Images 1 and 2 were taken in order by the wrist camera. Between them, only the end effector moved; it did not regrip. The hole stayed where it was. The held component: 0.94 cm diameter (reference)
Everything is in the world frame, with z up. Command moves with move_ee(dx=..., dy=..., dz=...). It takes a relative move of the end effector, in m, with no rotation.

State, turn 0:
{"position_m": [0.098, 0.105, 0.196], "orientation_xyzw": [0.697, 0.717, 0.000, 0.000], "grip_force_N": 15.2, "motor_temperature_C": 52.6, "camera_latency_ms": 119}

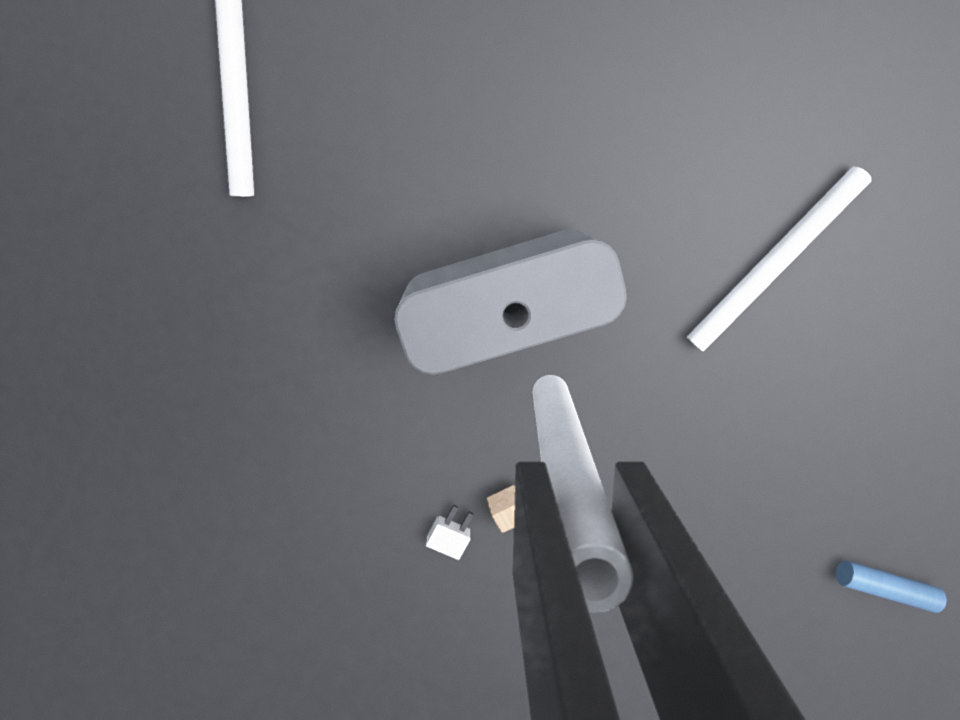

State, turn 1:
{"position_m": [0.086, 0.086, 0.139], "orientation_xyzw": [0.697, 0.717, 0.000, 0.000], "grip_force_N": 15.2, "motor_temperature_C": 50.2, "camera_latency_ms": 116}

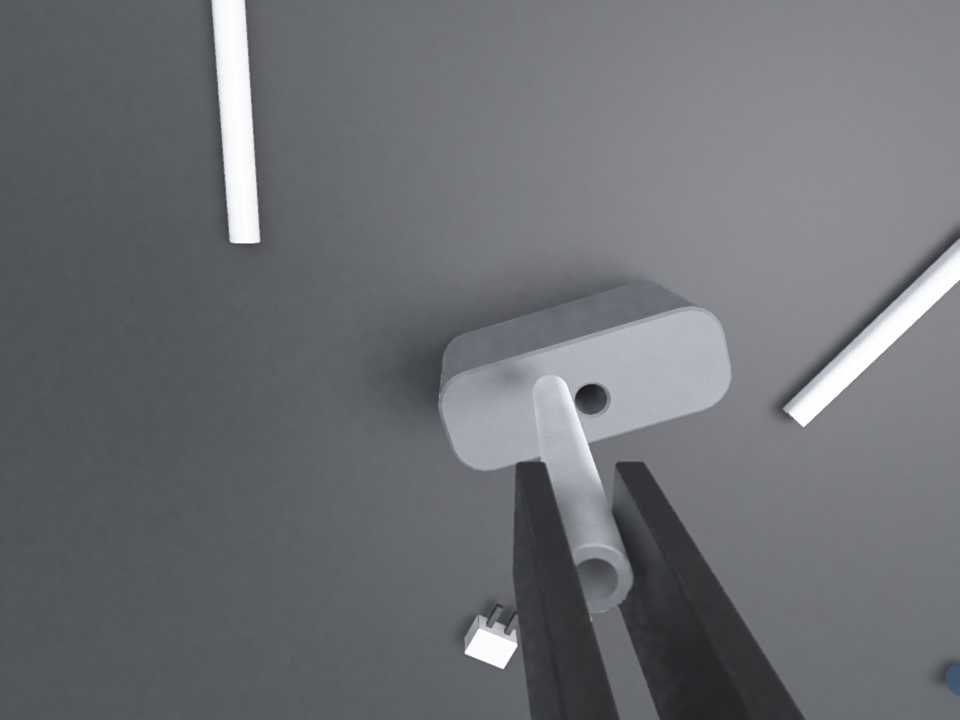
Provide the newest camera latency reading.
116 ms
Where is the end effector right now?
[0.086, 0.086, 0.139]
